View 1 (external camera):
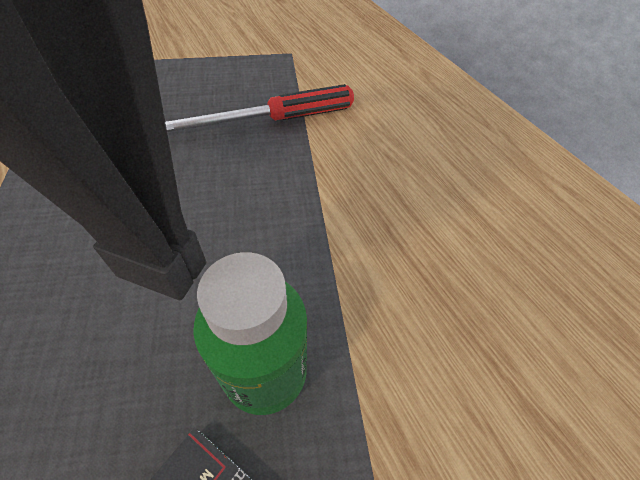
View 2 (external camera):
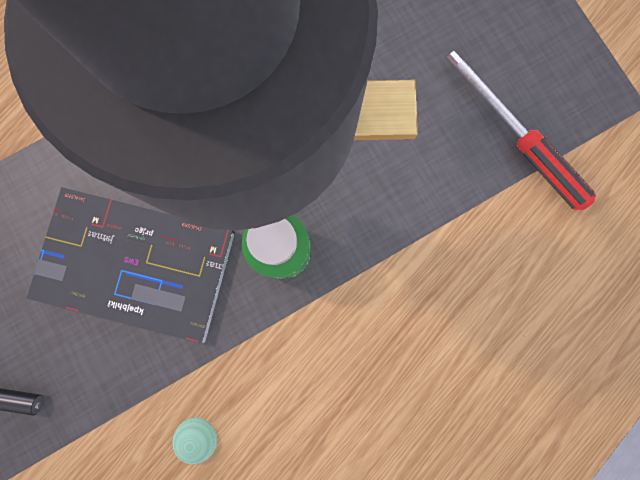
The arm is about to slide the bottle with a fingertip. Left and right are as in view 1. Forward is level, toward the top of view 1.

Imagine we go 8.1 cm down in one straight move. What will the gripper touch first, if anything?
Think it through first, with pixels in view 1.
Path of the gripper's tip: (162, 268) to (209, 349)
Height above the table: 7.7 cm to -0.4 cm
After 1.6 cm, a finger hits the bottle at (202, 305).
Answer: The bottle
